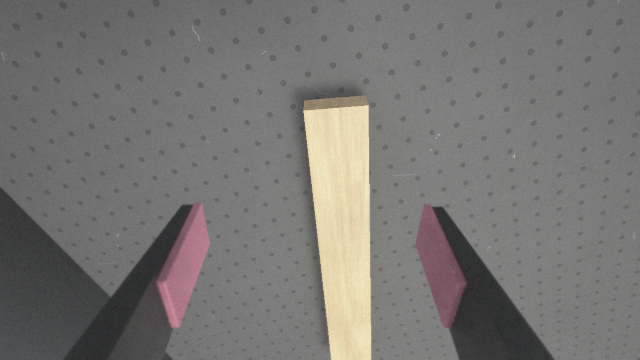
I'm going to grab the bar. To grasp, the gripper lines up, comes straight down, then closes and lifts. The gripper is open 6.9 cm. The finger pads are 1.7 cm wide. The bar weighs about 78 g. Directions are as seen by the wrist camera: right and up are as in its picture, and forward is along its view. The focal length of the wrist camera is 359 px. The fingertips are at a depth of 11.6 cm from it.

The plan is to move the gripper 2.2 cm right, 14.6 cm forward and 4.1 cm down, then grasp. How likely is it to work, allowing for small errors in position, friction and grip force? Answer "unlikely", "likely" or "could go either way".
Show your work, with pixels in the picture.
Open fingertips: (299, 255) and (393, 255)
Their height above the table: 0.5 cm
Way in: clear.
The fingers overlap it by 1.1 cm from their tips.
Width at the pads: 3.5 cm
Once gripped, the pads press on it about 5° from head-on.
Weight: about 78 g
Center of mass: (344, 259), 0.2 cm horizontally from the middle of where it's gripped
The pads can hold that.
Answer: likely
